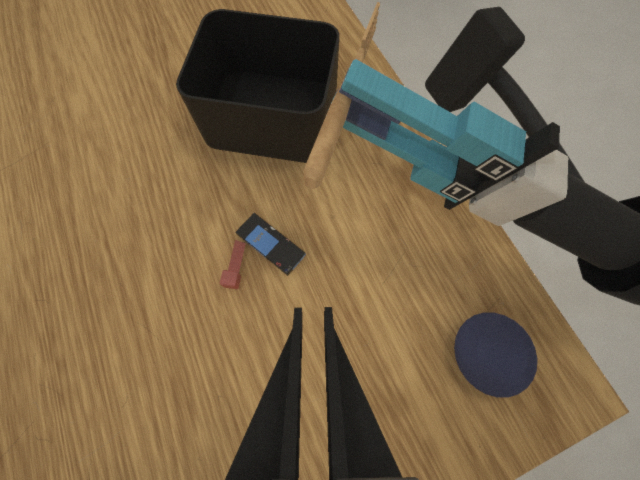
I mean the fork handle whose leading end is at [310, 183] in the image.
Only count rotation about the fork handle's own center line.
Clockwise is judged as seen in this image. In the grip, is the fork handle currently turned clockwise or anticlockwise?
anticlockwise
